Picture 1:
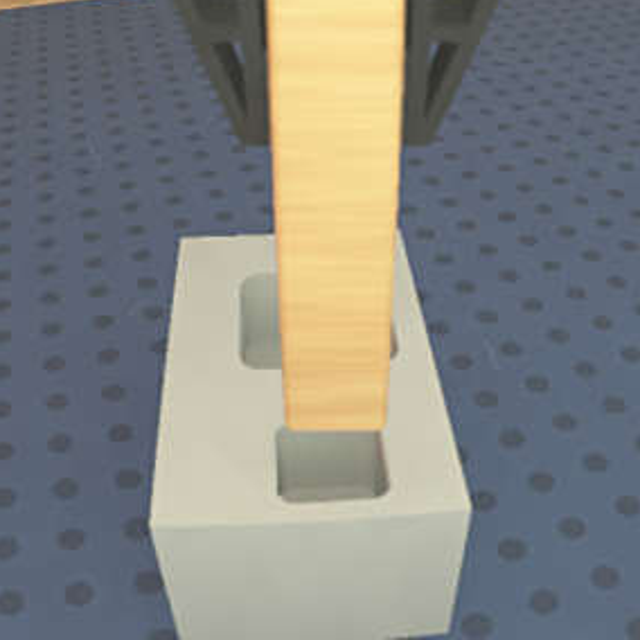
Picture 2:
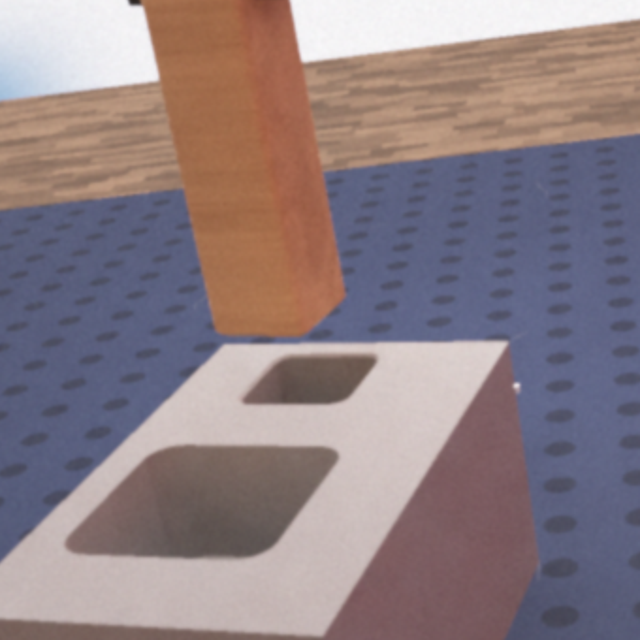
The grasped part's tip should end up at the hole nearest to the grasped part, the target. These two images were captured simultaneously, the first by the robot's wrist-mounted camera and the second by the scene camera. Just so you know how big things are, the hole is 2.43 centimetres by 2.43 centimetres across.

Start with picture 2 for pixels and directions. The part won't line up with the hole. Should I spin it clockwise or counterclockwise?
Spin it 4.7° counterclockwise.

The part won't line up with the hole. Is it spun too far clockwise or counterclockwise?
It's spun 4.7° too far clockwise.

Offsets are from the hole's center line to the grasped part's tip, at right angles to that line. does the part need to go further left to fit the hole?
no

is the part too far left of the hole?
yes

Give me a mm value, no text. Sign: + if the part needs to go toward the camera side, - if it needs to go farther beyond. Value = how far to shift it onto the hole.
-3

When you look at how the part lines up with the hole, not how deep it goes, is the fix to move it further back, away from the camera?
Yes

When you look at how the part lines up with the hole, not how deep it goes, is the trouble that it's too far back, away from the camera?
No
